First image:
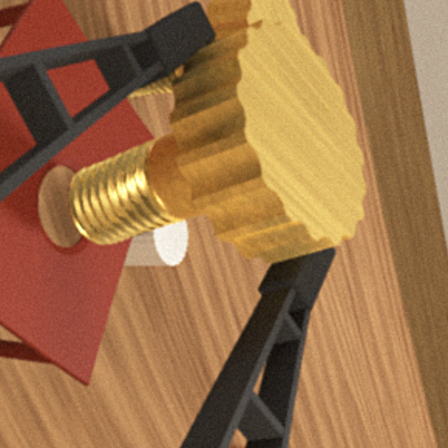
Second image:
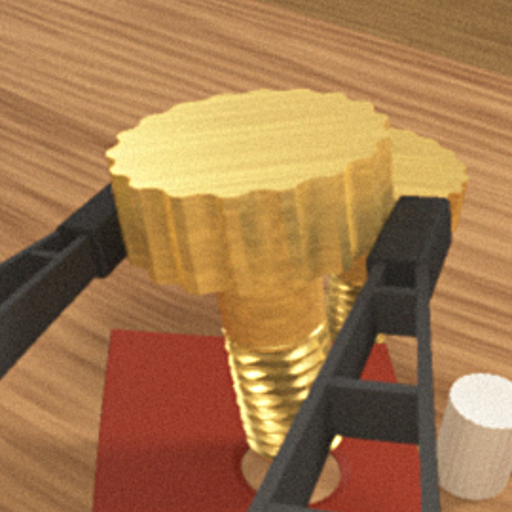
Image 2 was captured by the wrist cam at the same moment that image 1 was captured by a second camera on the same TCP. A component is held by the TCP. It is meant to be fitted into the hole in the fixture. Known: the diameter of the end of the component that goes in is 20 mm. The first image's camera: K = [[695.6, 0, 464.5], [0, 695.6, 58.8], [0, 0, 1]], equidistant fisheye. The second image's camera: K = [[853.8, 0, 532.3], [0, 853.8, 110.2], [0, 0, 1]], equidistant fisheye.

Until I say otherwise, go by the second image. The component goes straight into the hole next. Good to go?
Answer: No. Tilt the component's back end 13.6 deg right and 2.8 deg to the near side, pivoting on its tip. Then guide it straight in.
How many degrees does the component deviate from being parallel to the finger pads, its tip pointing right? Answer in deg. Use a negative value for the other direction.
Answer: 0.0
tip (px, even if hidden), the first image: x=95, y=207
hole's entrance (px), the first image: x=67, y=206
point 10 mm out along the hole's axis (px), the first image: x=97, y=205
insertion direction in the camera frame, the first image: [-0.98, 0.13, 0.13]
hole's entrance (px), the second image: x=291, y=464
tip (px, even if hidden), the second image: x=296, y=434
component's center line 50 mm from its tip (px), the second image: x=258, y=212
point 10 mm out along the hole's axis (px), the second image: x=295, y=431
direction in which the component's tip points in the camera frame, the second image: [0.00, 0.94, 0.34]
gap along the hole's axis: 9.3 mm
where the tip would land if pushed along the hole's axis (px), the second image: x=292, y=465
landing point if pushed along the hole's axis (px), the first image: x=68, y=208
